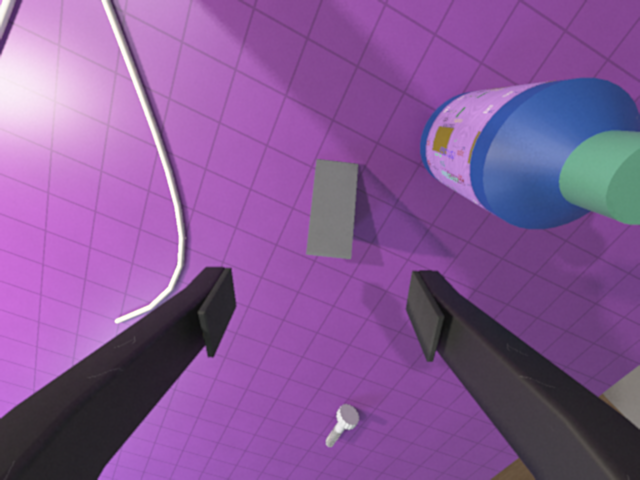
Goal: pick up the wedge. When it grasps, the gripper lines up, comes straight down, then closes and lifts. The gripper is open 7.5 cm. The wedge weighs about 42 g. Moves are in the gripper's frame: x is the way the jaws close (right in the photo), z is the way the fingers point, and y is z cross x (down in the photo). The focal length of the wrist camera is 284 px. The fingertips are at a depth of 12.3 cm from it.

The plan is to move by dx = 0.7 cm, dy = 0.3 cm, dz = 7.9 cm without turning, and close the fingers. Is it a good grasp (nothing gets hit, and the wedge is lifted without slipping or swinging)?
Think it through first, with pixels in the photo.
Open fingertips: (278, 226) and (387, 228)
Their height above the table: 4.0 cm
Way in: clear.
The fingers overlap it by 0.2 cm from their tips.
They meet a corner or a slope.
That's too steep for friction to hold.
Answer: No.

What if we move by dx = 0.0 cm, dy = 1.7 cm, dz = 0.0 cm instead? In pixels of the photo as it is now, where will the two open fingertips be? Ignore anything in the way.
(238, 318) and (403, 321)

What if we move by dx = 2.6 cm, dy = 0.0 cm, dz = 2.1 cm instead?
(299, 264) and (450, 267)

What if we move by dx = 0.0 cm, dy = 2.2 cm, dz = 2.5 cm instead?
(252, 295) and (390, 297)

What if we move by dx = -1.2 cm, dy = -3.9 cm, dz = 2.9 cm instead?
(217, 182) and (377, 184)

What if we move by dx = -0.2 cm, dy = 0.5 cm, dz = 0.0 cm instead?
(231, 296) and (402, 299)

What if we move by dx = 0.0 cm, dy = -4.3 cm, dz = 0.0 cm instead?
(221, 189) and (424, 192)

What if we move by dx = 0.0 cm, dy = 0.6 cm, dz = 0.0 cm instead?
(236, 297) and (406, 300)

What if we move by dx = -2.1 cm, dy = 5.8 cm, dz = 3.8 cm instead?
(228, 328) and (345, 330)
